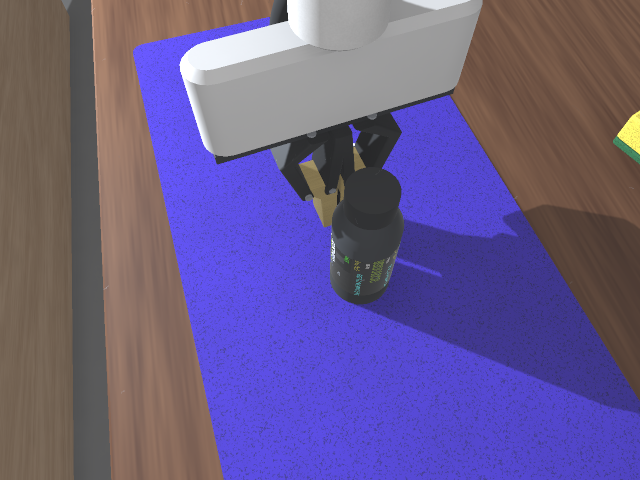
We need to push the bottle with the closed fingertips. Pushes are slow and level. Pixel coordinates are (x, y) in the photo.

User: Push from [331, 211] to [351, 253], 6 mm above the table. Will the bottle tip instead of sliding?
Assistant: No
